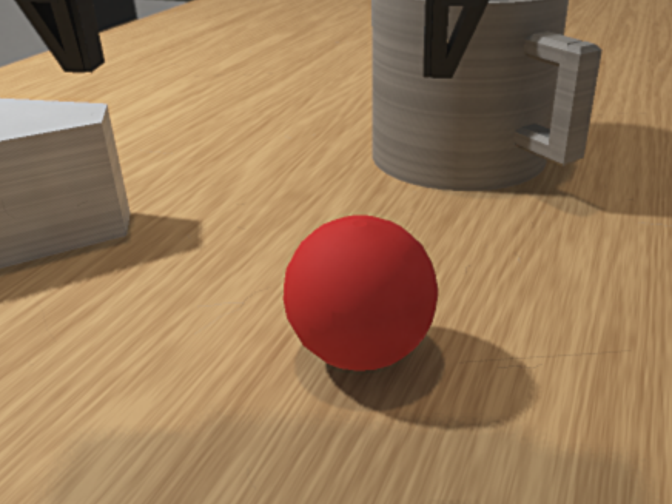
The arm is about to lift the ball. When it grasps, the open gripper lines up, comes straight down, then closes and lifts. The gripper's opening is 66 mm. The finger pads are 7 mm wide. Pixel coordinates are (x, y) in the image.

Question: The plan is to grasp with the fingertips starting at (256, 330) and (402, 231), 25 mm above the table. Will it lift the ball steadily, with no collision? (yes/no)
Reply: yes
